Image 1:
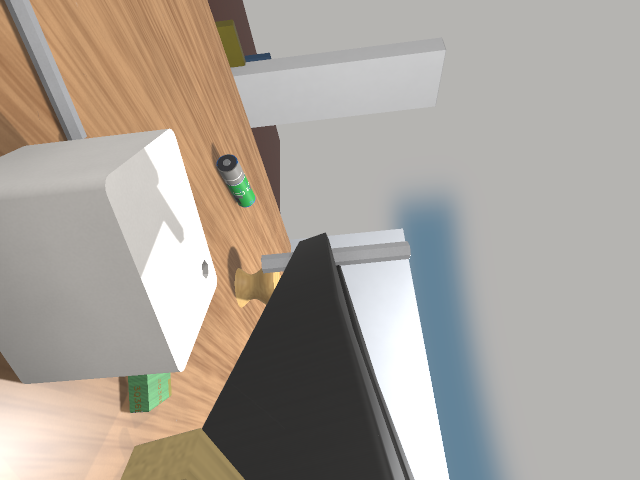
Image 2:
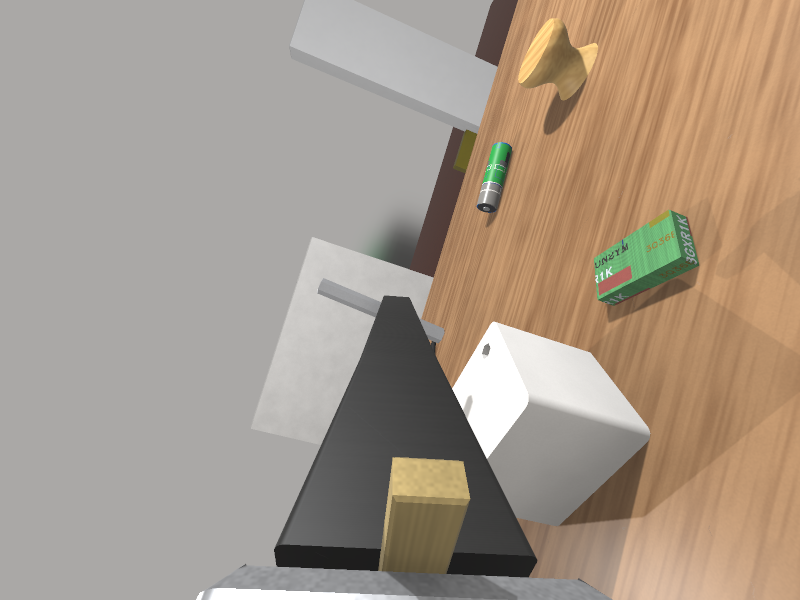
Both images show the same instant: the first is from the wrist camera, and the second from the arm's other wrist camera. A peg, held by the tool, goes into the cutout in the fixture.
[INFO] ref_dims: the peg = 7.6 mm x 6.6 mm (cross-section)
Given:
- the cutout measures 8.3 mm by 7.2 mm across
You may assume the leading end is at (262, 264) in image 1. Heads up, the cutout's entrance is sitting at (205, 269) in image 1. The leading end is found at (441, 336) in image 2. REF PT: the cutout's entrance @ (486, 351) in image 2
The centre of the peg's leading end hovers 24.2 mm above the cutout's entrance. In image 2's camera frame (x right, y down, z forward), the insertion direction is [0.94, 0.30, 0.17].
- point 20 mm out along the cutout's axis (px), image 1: (252, 265)
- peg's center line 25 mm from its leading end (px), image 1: (321, 258)
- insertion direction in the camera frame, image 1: [-0.99, 0.10, 0.06]
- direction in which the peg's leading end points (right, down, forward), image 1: [-0.99, 0.10, -0.05]
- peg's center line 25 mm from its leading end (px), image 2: (393, 316)
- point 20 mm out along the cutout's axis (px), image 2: (449, 339)
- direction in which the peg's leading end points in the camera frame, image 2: [0.91, 0.39, 0.12]
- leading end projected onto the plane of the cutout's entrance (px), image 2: (486, 349)
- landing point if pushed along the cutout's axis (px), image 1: (205, 269)
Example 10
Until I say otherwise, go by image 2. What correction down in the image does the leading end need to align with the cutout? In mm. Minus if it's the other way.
1
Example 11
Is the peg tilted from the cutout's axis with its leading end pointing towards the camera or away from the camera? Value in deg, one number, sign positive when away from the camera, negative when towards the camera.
-3
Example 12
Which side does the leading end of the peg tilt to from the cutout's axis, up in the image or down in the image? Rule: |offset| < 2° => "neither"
down
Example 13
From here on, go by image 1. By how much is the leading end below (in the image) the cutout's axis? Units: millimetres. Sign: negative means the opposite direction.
0
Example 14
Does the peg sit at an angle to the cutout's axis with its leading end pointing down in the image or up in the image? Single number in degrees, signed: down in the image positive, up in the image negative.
0
